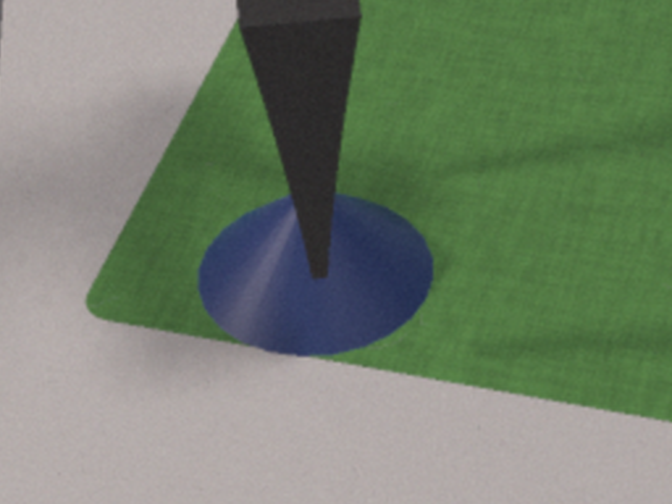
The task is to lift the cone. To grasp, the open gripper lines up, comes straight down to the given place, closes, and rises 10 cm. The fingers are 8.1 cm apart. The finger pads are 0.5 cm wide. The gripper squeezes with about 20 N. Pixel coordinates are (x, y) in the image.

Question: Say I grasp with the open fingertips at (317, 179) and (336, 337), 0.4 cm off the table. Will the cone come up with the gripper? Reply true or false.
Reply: false
